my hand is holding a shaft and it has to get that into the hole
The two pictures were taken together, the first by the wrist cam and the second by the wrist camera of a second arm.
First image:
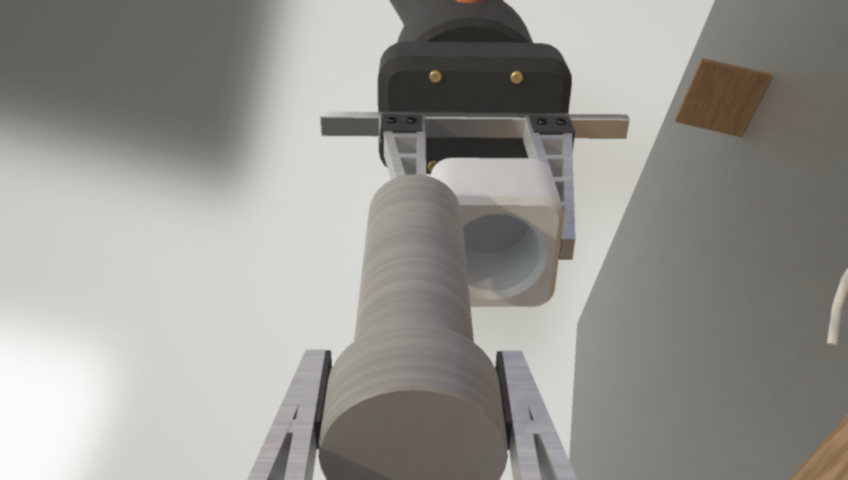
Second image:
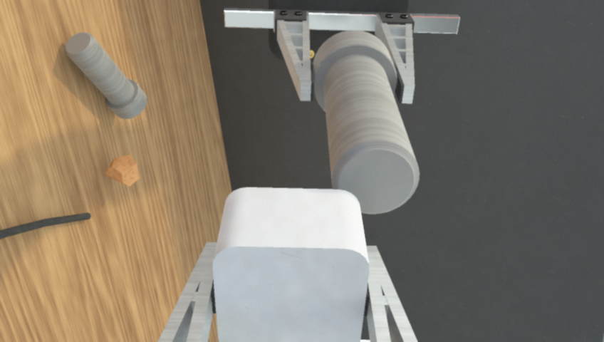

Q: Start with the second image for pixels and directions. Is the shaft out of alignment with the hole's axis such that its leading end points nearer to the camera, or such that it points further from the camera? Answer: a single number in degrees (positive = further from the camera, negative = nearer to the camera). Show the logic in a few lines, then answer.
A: Leading end at (376, 182)
50 mm back along its center line: (360, 110)
If it were straight, that would be at (360, 110)
The difference has a component of 0.0 px nearer to the camera
At about 2.37 px/mm, that's 0.0 / 2.37 = 0.0 mm
Its rear end leans asin(0.0 / 50) = 0° that way
Final answer: 0
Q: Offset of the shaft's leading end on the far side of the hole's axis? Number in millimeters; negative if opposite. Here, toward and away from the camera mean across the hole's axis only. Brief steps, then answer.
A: The second image: leading end at (376, 182), hole at (292, 238)
The first image: leading end at (414, 212), hole at (495, 257)
Let g be the gap along the axis, d the offset away from the second image's camera, and s the offset to the right in the second image
s ≈ 27.2 mm
In the second image it looks 17.5 mm out along the axis: 0.63 g - 0.77 d + 0.1 s = 17.5
In the first image it looks -16.5 mm out along the axis: 0.55 g + 0.79 d - 0.26 s = -16.5
Solving: g = 4.8 mm, d = -15.3 mm
Final answer: -15.3
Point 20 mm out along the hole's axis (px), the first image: (501, 294)
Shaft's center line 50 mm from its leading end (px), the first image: (414, 317)
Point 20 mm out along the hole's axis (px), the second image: (293, 201)
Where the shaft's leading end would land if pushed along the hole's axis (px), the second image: (378, 191)
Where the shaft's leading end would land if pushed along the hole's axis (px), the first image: (415, 204)
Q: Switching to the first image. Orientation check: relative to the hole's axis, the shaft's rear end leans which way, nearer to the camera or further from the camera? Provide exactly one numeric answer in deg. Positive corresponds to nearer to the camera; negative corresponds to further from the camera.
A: 0
